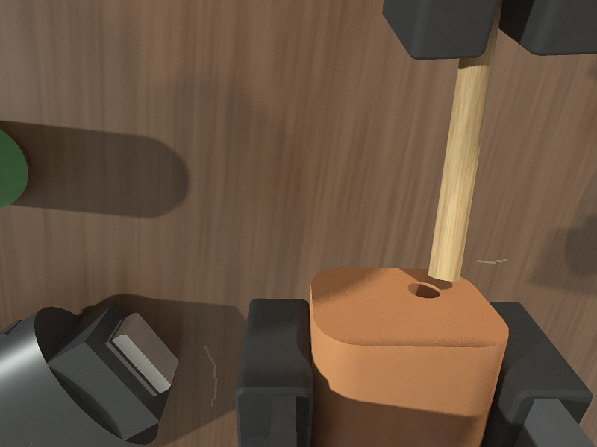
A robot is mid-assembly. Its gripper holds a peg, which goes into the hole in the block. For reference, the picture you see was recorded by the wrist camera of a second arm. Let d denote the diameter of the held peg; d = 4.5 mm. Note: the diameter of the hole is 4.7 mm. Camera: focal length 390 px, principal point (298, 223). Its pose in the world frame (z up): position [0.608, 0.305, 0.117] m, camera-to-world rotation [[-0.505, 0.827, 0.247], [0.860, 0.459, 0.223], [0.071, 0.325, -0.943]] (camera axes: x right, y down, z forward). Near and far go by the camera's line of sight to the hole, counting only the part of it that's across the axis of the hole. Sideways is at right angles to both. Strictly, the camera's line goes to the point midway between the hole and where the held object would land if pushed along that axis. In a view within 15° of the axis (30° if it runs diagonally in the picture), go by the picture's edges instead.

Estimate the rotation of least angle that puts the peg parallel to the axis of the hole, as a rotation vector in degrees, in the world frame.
[-6, 11, 6]

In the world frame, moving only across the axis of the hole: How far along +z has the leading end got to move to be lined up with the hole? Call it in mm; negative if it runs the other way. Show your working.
Move right ≈ -2.4 mm, along [-0.43, 0.79, 0.44]
Move to the far side ≈ -2.6 mm, along [-0.24, 0.37, -0.90]
z: -2.4 × 0.44 + -2.6 × -0.9 = 1.3 mm
=> +1.3

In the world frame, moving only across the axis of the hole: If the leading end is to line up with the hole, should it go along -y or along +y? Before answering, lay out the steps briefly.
Move right ≈ -2.4 mm, along [-0.43, 0.79, 0.44]
Move to the far side ≈ -2.6 mm, along [-0.24, 0.37, -0.90]
y: -2.4 × 0.79 + -2.6 × 0.37 = -2.9 mm
=> -y

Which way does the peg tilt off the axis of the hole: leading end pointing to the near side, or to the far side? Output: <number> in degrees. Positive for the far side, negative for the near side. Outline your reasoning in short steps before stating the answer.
If it were straight, the peg would be seen about 64° from end-on
It's seen about 78° from end-on
Its tail end leans 78 - 64 = 14° to the far side, so its leading end points to the near side
=> -14

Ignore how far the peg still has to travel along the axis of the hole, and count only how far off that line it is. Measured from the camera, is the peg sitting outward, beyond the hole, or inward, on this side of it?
Outward

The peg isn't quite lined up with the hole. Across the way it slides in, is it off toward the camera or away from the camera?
away

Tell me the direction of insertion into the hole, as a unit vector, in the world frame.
[0.87, 0.49, -0.03]

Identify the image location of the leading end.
(443, 277)

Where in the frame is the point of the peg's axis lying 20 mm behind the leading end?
(463, 144)

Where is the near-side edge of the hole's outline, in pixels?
(422, 297)

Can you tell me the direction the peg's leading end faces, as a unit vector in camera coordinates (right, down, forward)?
[-0.10, 0.99, 0.12]

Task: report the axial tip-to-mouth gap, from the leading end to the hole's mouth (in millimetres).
1.4

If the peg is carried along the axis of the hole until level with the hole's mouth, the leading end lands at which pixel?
(442, 285)

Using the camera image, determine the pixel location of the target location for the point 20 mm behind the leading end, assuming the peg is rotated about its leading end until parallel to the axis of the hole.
(466, 144)
